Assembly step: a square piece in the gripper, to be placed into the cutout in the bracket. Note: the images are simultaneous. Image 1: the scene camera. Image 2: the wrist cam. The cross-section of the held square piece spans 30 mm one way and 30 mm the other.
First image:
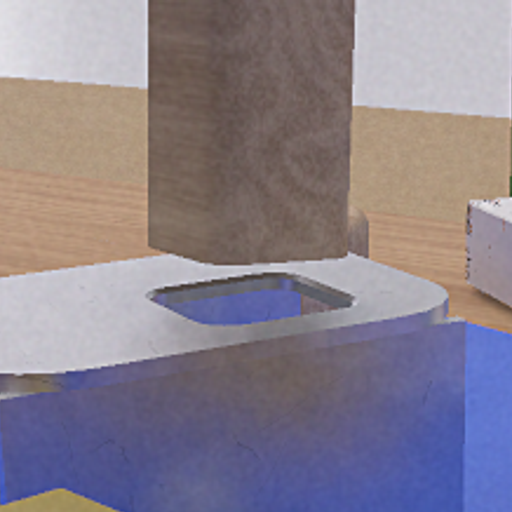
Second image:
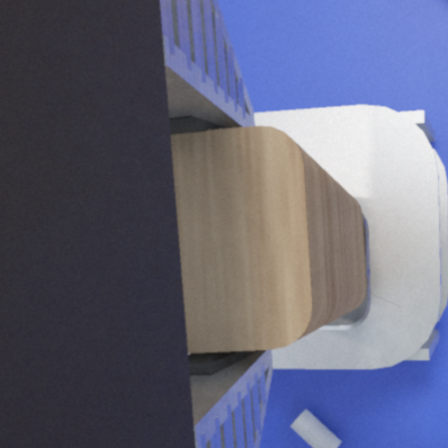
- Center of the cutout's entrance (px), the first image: [250, 297]
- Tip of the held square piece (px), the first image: [246, 250]
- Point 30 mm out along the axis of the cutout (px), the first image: [245, 132]
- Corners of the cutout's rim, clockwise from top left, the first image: [138, 292], [283, 270], [366, 303], [214, 328]
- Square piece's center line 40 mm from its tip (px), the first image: [250, 24]
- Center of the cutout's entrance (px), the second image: [308, 267]
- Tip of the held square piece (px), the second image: [305, 254]
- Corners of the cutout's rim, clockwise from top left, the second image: [249, 211], [364, 206], [367, 325], [254, 326]
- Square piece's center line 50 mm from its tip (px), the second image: [263, 249]
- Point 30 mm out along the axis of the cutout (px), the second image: [277, 273]
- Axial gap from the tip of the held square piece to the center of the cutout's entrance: 7.9 mm
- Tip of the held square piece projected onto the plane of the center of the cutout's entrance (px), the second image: [312, 253]
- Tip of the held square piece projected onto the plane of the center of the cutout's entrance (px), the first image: [247, 292]
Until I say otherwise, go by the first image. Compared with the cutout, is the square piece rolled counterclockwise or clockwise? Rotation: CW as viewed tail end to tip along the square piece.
Counterclockwise
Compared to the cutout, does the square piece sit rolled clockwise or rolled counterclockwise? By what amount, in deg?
Counterclockwise, 2 degrees
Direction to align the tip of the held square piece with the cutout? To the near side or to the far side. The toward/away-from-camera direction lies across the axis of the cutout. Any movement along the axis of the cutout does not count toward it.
Near side
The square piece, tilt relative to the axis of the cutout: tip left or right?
Left
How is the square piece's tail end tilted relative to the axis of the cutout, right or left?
Right
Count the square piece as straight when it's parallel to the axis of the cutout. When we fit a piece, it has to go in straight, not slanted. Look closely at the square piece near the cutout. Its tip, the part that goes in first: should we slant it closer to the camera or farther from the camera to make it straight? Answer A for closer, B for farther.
B
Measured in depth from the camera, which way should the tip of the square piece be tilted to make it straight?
Away from the camera
